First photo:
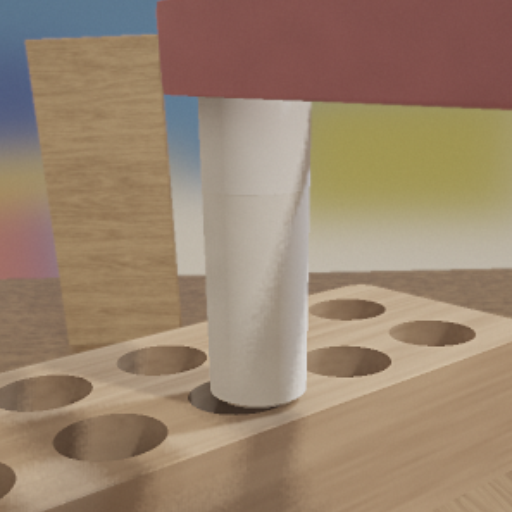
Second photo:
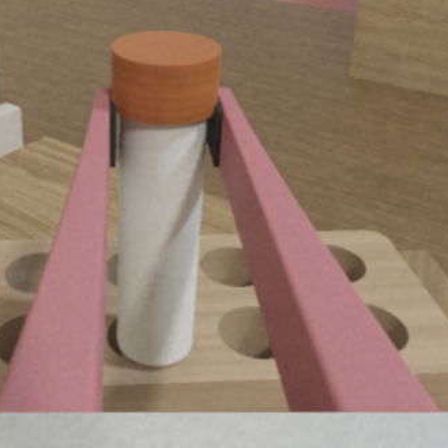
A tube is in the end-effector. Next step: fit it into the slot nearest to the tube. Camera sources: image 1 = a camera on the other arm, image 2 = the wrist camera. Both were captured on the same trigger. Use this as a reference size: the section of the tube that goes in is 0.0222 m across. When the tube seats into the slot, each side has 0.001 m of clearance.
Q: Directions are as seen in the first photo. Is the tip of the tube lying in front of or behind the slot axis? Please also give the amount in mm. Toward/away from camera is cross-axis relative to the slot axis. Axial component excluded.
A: in front, 2.5 mm

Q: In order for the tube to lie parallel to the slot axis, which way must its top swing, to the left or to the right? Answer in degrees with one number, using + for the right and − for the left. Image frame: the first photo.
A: -1

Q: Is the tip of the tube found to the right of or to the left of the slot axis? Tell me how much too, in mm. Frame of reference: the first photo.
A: right, 4.4 mm
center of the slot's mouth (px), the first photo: x=239, y=394
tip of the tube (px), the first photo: x=258, y=390
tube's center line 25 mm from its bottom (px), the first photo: x=256, y=284
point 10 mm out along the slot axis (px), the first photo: x=237, y=354
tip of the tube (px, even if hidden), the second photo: x=154, y=340
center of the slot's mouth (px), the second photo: x=146, y=335
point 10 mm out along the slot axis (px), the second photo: x=146, y=308
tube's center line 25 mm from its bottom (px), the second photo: x=157, y=272
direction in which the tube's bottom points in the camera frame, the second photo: [-0.01, 0.91, 0.41]
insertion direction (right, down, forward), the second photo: [0.00, 0.92, 0.39]
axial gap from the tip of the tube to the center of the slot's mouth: 1.7 mm
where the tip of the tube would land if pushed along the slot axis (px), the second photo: x=154, y=345
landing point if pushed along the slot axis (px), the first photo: x=258, y=397
